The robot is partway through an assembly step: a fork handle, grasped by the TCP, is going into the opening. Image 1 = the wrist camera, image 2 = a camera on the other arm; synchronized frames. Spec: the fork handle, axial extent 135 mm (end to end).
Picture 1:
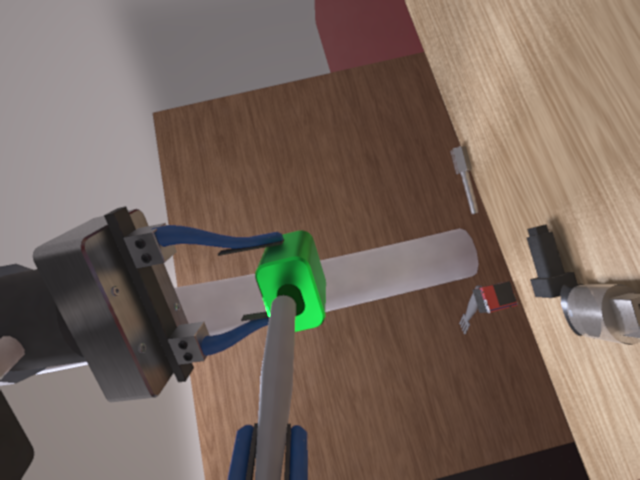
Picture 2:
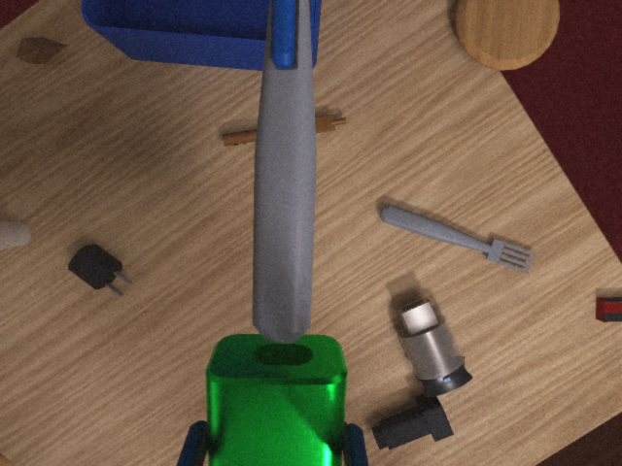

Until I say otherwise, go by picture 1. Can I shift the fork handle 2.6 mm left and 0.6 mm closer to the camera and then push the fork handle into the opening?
Not yet. That move goes the wrong way. Tilt the fork handle's rear end 3.5 degrees left, pivoting on its leading end. Roll it 18.6 degrees counterclockwise, as seen from its rear end. Move the fork handle 2.6 mm right and 0.6 mm closer to the camera. Then slide it straight in.
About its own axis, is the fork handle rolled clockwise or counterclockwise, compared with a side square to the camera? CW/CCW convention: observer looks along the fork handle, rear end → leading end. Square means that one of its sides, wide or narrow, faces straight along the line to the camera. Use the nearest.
counterclockwise
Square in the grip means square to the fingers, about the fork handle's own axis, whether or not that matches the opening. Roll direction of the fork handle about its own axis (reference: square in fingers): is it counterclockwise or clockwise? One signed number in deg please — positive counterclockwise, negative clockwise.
0.0
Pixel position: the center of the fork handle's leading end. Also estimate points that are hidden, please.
x=283, y=307
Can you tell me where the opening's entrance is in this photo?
x=291, y=300
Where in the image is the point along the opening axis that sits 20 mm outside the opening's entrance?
x=286, y=324
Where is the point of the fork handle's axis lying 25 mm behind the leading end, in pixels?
x=280, y=339
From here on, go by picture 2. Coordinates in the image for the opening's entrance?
x=282, y=354
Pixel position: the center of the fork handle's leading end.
x=280, y=337
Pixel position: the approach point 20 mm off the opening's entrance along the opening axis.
x=284, y=287
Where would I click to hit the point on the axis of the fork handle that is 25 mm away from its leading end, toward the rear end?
x=283, y=247
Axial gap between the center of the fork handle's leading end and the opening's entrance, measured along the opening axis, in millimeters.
6.4 mm
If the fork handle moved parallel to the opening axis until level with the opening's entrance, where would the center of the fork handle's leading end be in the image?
x=280, y=358
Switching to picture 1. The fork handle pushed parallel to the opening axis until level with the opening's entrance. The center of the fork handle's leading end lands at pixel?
x=285, y=300
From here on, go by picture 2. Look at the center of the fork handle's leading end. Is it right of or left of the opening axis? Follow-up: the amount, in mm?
0.6 mm left
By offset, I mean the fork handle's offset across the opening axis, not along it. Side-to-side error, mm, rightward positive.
-0.6 mm
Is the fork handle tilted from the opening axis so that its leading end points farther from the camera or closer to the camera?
closer
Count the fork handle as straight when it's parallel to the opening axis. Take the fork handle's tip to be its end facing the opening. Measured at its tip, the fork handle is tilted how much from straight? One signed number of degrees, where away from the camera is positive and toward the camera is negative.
-3.8°
